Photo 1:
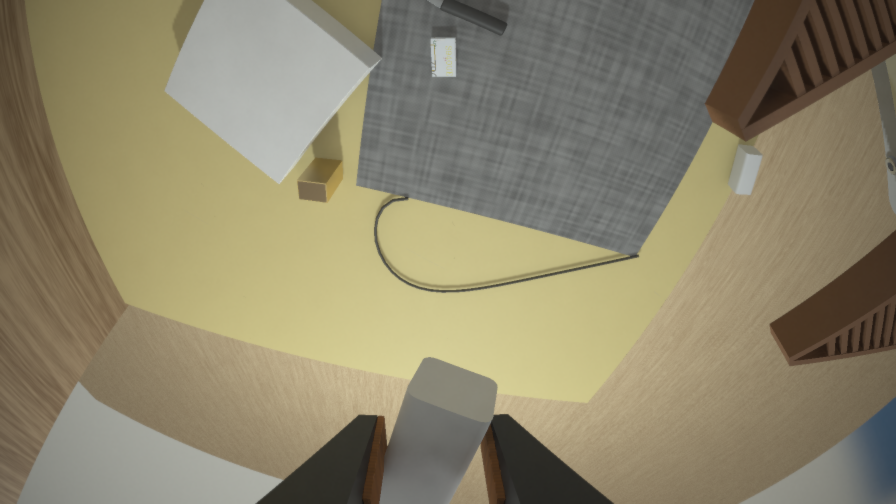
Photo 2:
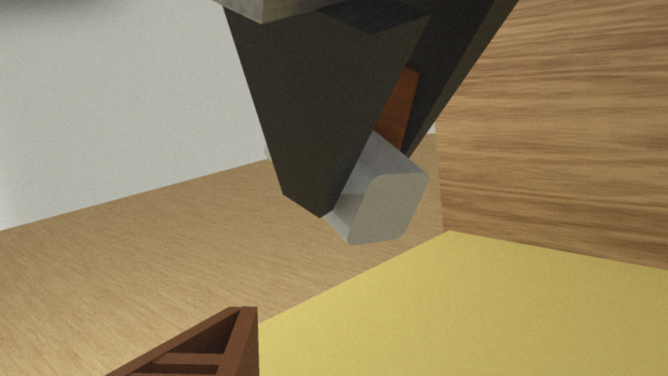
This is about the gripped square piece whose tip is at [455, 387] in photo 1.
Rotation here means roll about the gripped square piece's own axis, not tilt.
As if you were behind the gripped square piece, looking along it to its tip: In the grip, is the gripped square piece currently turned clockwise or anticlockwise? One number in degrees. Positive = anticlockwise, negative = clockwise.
13
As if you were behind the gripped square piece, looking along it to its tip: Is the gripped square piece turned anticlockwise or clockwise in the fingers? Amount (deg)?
13° anticlockwise
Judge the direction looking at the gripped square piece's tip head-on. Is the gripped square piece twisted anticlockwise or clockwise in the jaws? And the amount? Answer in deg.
13° clockwise
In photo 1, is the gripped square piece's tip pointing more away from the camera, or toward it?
toward
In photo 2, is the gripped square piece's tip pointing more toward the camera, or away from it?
toward
